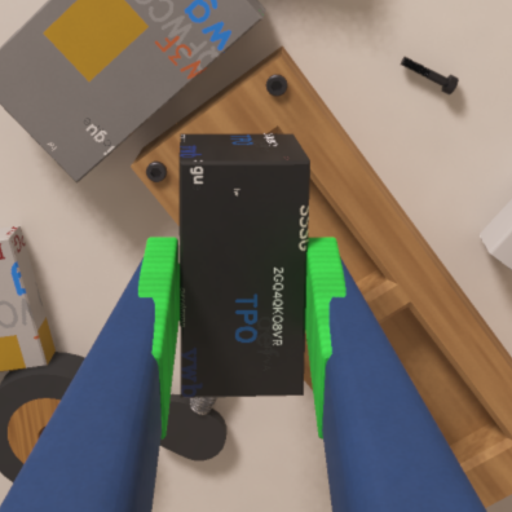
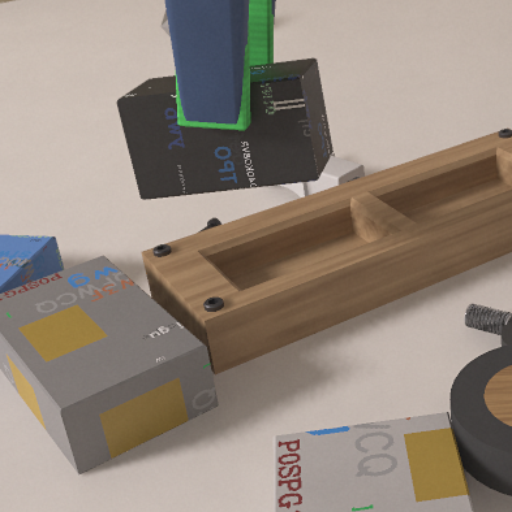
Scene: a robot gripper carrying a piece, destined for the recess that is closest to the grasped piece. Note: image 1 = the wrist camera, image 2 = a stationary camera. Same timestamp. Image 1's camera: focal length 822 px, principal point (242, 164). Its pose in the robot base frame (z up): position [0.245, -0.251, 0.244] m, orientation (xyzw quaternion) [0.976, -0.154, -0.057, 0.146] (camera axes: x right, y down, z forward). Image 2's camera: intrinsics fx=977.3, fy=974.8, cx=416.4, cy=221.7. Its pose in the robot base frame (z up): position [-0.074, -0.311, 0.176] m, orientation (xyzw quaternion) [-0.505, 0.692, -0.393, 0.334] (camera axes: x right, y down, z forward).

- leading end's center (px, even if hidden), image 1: (236, 239)
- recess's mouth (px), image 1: (292, 238)
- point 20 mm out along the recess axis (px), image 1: (292, 266)
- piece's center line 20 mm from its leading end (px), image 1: (240, 266)
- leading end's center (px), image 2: (240, 176)
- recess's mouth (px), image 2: (299, 240)
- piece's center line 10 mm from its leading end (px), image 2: (233, 145)
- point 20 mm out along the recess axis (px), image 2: (292, 187)
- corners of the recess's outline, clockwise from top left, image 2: (205, 251), (349, 200), (393, 230), (242, 286)
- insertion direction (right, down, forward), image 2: [0.07, 0.88, 0.47]
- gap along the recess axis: 31.3 mm
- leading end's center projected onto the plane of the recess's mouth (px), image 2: (255, 263)
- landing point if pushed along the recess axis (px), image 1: (243, 197)

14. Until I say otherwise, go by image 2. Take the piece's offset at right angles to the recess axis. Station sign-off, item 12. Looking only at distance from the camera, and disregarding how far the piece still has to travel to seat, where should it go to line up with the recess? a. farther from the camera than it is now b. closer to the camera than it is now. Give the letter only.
a

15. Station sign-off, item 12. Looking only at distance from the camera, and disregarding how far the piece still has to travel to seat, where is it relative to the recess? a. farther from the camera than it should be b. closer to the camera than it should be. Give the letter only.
b

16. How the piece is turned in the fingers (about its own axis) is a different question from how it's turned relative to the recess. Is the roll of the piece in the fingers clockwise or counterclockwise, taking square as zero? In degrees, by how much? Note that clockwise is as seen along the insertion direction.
1 degree clockwise

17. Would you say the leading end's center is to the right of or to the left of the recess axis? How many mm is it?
15.6 mm left

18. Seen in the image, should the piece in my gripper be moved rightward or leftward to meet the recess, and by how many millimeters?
Rightward, 15.6 mm

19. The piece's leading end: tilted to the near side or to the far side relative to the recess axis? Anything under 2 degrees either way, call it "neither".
near side

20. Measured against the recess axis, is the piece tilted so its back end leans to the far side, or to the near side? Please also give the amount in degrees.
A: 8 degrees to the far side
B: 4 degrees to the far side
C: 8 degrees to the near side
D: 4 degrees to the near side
A

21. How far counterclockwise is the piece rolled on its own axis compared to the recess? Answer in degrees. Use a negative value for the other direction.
-38

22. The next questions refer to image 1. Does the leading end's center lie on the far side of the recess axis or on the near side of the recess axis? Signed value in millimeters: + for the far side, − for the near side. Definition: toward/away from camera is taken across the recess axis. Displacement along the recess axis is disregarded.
-11.2

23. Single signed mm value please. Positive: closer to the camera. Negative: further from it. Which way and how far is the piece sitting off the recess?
11.2
